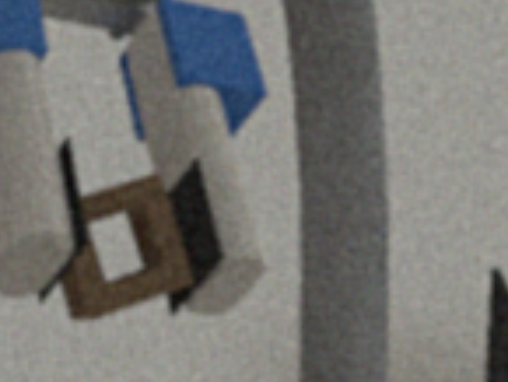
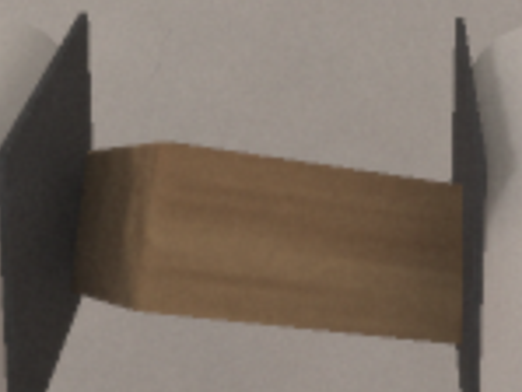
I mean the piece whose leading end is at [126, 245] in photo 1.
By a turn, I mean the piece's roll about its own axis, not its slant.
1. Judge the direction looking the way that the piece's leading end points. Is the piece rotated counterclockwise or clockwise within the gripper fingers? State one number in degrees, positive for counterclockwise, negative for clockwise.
-23
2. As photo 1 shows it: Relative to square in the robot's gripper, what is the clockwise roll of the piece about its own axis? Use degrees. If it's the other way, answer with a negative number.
-23
